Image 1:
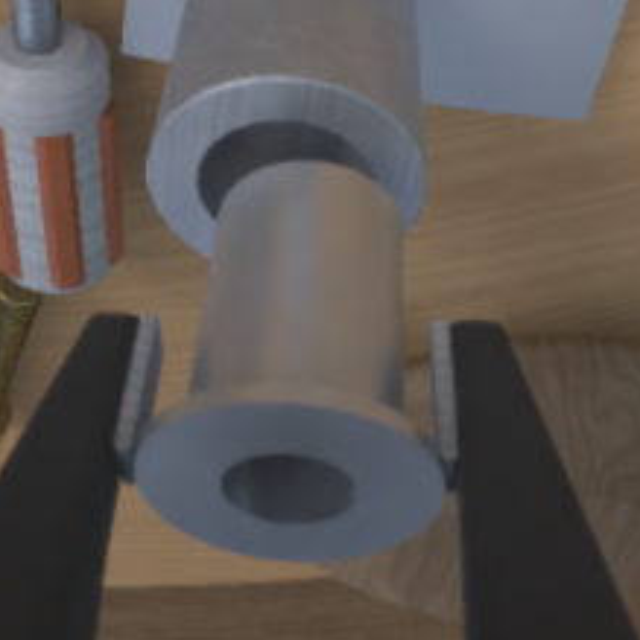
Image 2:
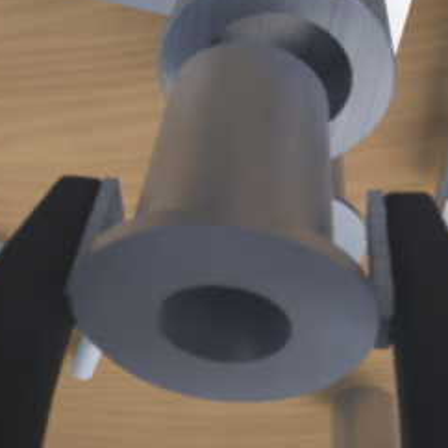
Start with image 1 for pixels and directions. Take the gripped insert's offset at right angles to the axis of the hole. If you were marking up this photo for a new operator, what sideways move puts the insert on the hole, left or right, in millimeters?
Left, 3.0 mm
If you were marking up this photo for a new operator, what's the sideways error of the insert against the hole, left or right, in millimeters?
Right, 3.0 mm
